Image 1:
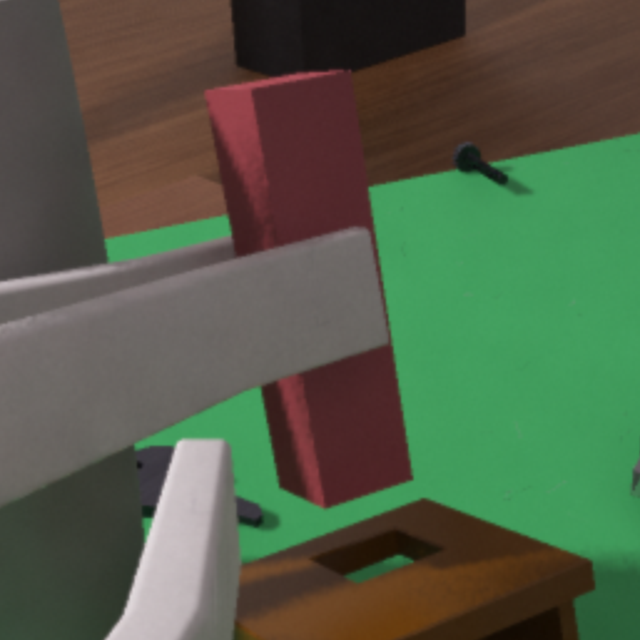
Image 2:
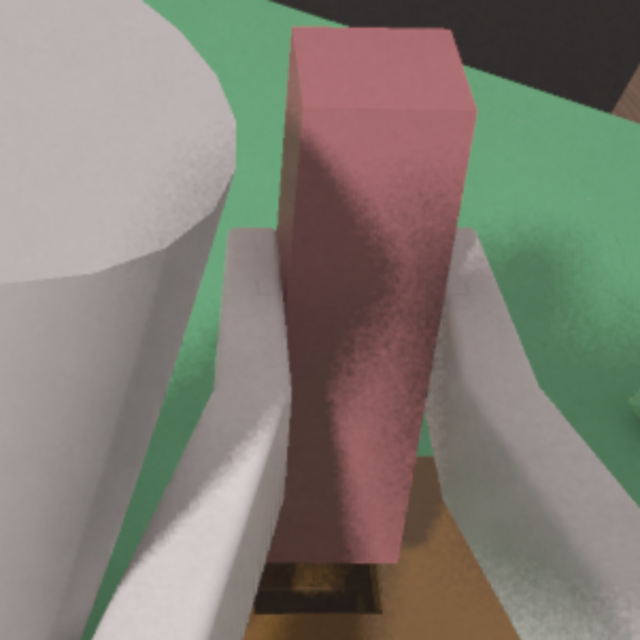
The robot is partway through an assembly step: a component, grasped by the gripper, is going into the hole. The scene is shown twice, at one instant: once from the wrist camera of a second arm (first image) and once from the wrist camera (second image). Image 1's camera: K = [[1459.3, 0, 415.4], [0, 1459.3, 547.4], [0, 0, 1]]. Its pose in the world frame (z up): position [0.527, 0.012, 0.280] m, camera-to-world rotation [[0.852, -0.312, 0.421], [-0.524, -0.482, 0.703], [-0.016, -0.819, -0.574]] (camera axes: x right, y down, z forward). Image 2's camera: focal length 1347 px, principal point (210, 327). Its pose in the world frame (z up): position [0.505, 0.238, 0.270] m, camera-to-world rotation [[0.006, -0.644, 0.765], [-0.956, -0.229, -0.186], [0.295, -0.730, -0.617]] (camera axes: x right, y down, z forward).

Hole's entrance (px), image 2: (314, 561)
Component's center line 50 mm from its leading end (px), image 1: (291, 168)
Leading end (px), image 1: (345, 484)
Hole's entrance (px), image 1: (377, 553)
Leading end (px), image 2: (325, 513)
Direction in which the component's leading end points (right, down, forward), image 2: [-0.03, 0.77, 0.63]
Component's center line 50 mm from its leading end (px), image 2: (366, 176)
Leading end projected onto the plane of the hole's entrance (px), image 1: (360, 560)

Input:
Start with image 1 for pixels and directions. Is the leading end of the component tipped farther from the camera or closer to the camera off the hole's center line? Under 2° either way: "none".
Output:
none

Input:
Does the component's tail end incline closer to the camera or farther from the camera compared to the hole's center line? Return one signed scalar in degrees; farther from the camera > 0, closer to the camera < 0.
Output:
0

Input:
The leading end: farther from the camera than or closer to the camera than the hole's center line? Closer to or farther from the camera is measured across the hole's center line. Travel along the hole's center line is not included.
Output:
Closer

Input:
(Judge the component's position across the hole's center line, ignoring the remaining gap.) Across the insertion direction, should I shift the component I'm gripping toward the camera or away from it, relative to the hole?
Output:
I should shift it away from the camera.
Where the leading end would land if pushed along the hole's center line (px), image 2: (318, 582)
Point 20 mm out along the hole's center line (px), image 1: (355, 438)

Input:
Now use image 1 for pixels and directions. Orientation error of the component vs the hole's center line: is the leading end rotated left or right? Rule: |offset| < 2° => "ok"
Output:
ok
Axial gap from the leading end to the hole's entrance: 13.5 mm
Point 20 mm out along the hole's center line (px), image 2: (324, 457)
